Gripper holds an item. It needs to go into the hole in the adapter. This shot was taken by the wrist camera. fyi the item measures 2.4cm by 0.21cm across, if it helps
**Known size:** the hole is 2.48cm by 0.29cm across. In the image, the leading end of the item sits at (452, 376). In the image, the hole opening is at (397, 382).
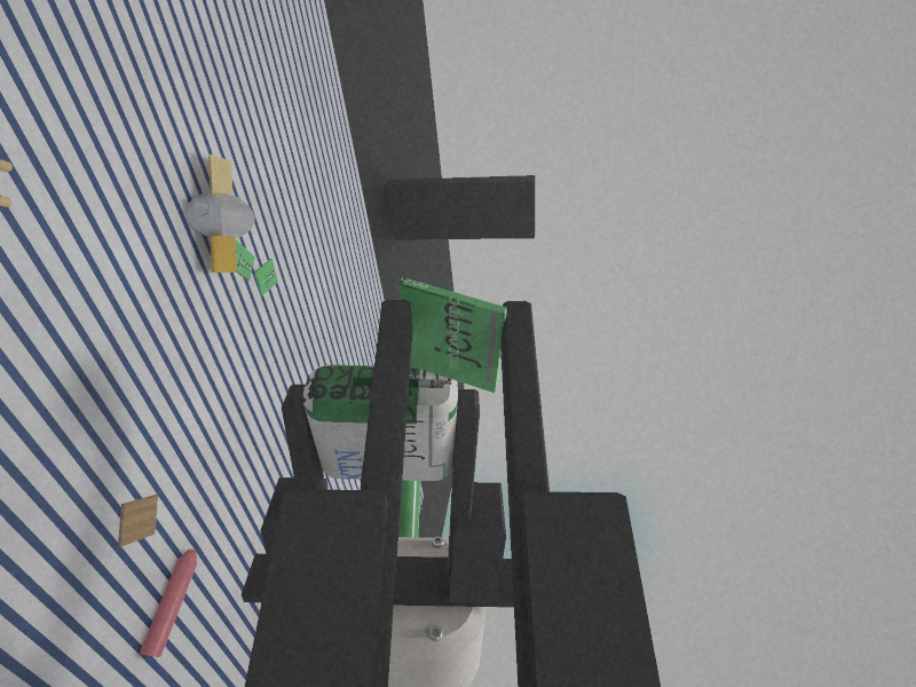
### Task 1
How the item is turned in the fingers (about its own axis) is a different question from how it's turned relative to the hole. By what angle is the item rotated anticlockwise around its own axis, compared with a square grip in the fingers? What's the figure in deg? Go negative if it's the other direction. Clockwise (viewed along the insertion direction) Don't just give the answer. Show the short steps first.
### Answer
Across its leading end, its midline runs from (409, 362) to (495, 390)
Square in the fingers, that would run from (405, 375) to (498, 376)
So it's rolled about 20° clockwise
=> -20
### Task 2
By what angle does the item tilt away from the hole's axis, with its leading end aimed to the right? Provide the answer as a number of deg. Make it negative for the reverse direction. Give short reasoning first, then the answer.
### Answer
Leading end at (452, 376)
30 mm back along its center line: (451, 300)
If it were straight, that would be at (456, 290)
The difference has a component of 5.5 px to the left
At about 4.61 px/mm, that's 5.5 / 4.61 = 1.2 mm
Its tail end leans asin(1.2 / 30) = 2° that way, so its leading end points to the right
=> 2
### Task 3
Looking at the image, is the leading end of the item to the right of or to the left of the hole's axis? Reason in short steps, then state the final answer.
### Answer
Leading end at (452, 376), hole at (397, 382)
Gap along the axis ≈ 6.5 mm
Pushed straight in, it lands at (451, 390)
Its miss has a component of 53.5 px to the right
Scale that way ≈ 3.71 px/mm
Offset = 53.5 / 3.71 = 14.4 mm
=> right
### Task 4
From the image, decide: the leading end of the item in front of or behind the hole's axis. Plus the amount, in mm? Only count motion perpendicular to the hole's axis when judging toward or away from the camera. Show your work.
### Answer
Leading end at (452, 376), hole at (397, 382)
Gap along the axis ≈ 6.5 mm
Pushed straight in, it lands at (451, 390)
Its miss has a component of 8.8 px toward the viewer
Scale that way ≈ 2.97 px/mm
Offset = 8.8 / 2.97 = 3.0 mm
=> in front, 3.0 mm
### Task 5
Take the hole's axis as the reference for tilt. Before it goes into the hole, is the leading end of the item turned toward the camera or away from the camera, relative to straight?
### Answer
away
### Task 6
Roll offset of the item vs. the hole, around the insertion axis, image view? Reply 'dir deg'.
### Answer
cw 20
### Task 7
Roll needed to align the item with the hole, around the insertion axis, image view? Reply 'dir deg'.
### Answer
ccw 20
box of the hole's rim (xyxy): [350, 377, 443, 388]
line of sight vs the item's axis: 32 degrees
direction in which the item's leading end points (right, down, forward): [0.00, 0.59, 0.81]
